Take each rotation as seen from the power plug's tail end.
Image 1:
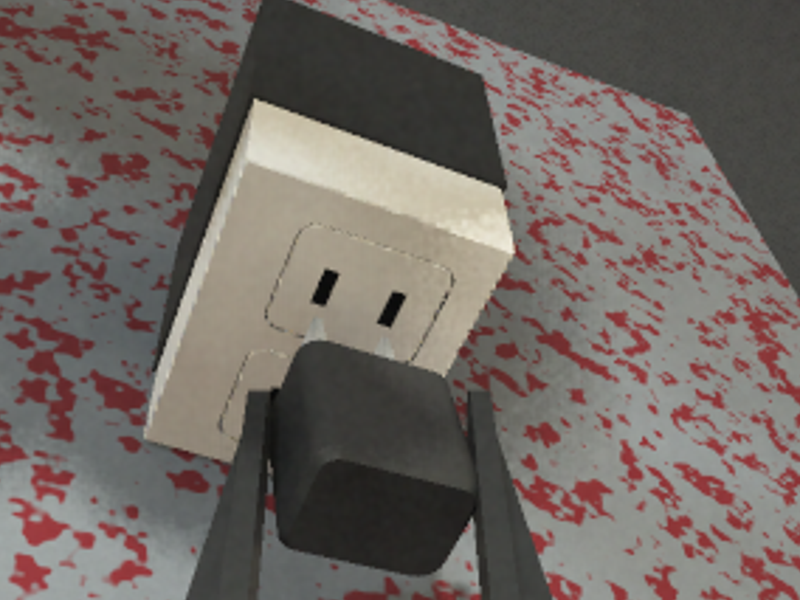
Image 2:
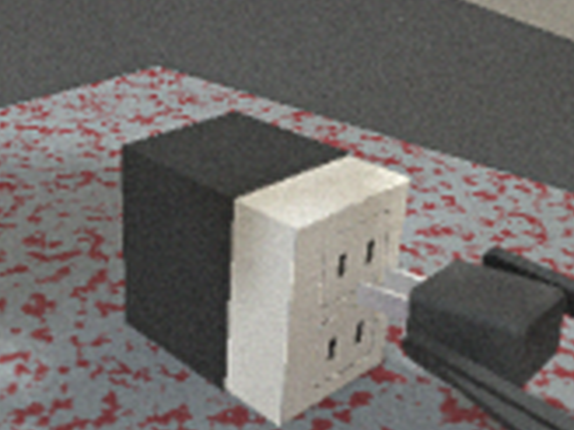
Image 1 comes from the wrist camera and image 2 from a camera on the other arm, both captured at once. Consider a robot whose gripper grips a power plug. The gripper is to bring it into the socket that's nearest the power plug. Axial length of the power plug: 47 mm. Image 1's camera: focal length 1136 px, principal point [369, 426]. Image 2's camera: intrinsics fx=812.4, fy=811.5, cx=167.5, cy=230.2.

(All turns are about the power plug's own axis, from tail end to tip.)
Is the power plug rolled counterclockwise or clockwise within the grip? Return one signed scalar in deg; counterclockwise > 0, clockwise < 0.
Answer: -22.9
